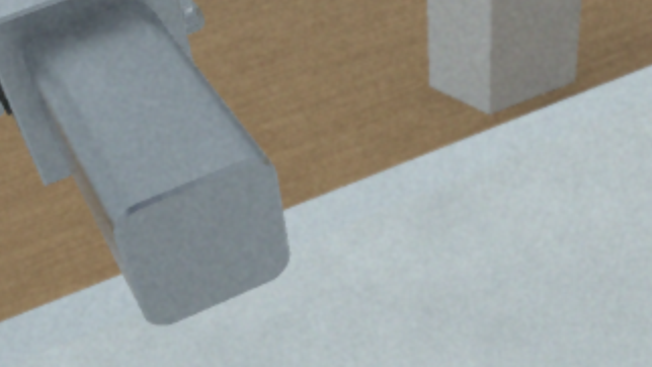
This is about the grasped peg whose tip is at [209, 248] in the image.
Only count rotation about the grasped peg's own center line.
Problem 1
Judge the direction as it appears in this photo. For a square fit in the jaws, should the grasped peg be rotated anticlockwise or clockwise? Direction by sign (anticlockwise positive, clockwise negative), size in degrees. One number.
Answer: 2
